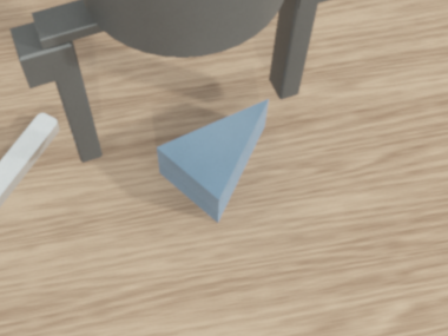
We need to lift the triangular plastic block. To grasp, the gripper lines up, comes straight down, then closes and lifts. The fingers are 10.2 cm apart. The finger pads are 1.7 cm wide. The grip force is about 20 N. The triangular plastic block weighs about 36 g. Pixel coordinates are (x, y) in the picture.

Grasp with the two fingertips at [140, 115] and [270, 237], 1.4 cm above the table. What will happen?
It's held firmly, and lifts cleanly.
